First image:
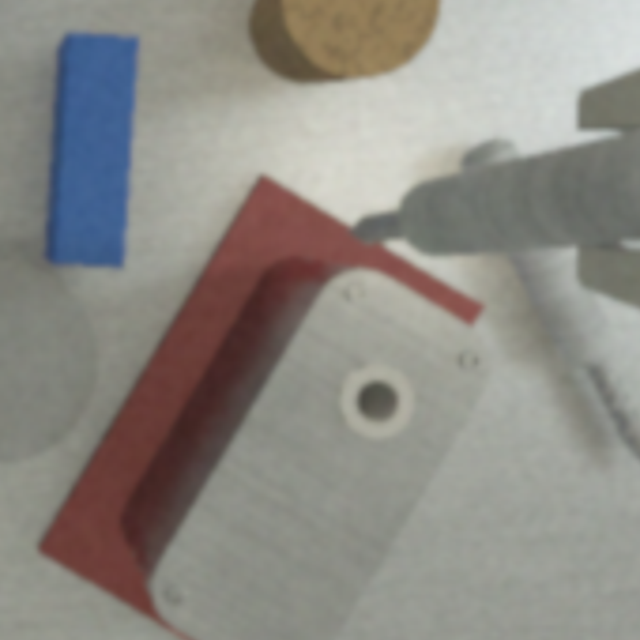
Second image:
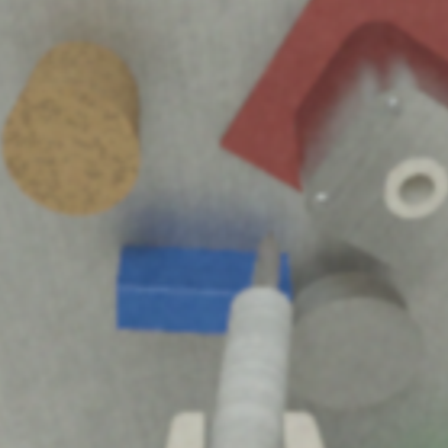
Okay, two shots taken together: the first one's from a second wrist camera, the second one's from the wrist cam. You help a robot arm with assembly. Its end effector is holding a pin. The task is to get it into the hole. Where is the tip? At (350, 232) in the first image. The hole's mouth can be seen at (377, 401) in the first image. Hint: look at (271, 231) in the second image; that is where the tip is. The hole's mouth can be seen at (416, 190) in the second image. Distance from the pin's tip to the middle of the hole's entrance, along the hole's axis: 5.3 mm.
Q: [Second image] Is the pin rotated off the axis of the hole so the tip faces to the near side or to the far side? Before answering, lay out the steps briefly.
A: If it were straight, the pin would be seen about 32° from end-on
It's seen about 30° from end-on
Its tail end leans 32 - 30 = 2° to the near side, so its tip points to the far side
Answer: far side
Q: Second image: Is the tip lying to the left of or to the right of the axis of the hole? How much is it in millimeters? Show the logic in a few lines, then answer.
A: Tip at (271, 231), hole at (416, 190)
Gap along the axis ≈ 5.3 mm
Pushed straight in, it lands at (270, 218)
Its miss has a component of 149.1 px left
Scale that way ≈ 4.56 px/mm
Offset = 149.1 / 4.56 = 32.7 mm
Answer: 32.7 mm left
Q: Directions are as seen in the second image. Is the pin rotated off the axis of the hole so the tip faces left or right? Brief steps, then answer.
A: Tip at (271, 231)
50 mm back along its center line: (254, 373)
If it were straight, that would be at (284, 379)
The difference has a component of 27.1 px left
At about 5.47 px/mm, that's 27.1 / 5.47 = 5.0 mm
Its tail end leans asin(5.0 / 50) = 6° that way, so its tip points right
Answer: right
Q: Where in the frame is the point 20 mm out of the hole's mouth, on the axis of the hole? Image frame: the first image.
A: (428, 427)
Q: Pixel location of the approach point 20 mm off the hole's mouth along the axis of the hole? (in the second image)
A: (432, 239)
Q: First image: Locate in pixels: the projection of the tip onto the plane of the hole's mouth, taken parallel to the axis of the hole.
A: (339, 230)
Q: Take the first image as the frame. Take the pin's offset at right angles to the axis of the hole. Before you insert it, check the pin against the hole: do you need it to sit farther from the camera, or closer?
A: Farther
